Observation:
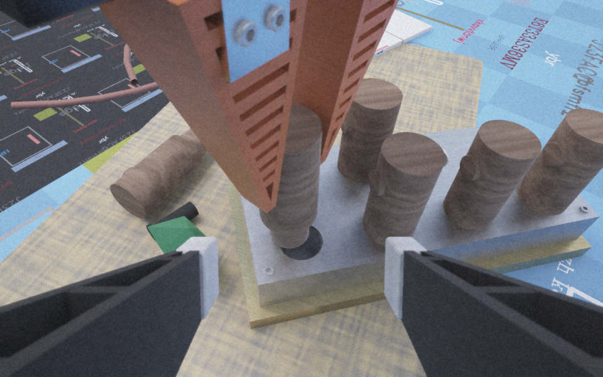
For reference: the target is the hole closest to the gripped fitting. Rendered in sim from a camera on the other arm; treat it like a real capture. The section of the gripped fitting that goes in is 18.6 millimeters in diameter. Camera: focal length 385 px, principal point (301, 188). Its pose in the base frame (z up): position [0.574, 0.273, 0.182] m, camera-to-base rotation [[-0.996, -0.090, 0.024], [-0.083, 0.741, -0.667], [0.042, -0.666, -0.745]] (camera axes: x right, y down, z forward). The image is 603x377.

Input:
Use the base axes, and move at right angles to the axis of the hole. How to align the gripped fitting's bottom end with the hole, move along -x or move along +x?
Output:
-x

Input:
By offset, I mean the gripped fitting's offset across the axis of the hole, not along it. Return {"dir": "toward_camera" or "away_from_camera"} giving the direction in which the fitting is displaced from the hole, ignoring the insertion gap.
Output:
{"dir": "away_from_camera"}

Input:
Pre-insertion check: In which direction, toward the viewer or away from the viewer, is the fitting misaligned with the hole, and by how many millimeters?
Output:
Away from the viewer, 4 mm

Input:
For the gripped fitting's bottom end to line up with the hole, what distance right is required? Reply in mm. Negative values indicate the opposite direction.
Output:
5

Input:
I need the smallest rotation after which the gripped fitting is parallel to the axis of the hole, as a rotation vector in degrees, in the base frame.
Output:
[3, -2, 0]

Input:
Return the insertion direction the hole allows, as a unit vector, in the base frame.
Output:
[0.00, 0.00, -1.00]

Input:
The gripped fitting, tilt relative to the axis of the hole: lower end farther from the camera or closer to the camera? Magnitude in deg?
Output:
2.9 deg farther

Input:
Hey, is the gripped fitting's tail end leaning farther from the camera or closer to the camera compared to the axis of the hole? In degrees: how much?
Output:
2.9 deg closer

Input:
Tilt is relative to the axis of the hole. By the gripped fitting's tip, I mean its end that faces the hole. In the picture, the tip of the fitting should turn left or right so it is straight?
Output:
left

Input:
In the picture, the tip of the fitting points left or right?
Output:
right
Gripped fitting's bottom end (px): (289, 232)
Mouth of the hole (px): (300, 240)
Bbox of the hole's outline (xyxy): [279, 224, 321, 258]
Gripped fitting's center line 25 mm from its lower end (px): (288, 200)
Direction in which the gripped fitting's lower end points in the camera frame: [0.00, 0.63, 0.78]
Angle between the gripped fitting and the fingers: 3.8 deg
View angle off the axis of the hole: 34.1 deg
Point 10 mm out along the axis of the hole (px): (301, 228)
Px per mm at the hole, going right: 2.1
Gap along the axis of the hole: 1 mm
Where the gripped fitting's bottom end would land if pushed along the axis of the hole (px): (289, 234)
